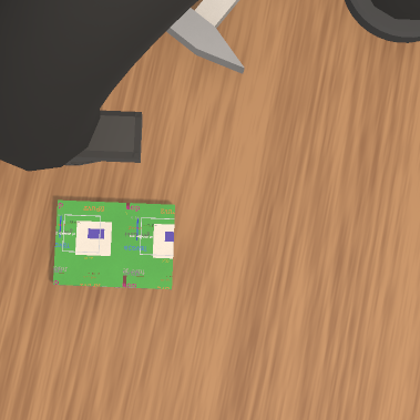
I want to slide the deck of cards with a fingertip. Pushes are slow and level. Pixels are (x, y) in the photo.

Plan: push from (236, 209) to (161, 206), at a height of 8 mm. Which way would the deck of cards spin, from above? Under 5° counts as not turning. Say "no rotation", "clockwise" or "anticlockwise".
anticlockwise
